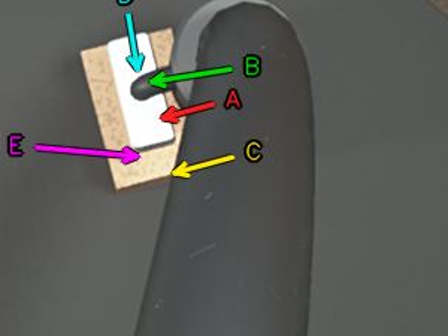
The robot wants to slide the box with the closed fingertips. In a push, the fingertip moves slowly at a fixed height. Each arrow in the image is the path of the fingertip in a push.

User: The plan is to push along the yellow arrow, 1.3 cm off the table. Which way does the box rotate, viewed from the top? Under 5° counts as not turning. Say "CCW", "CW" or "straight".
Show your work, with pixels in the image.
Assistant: The push goes from [232, 157] to [174, 172].
In the image, it goes mostly left.
The center of mass is at [143, 115]. Projected to the push's height, it's at [142, 121].
The push's line passes below the center of mass.
Pushing left, below the center of mass, turns it clockwise.
Answer: CW
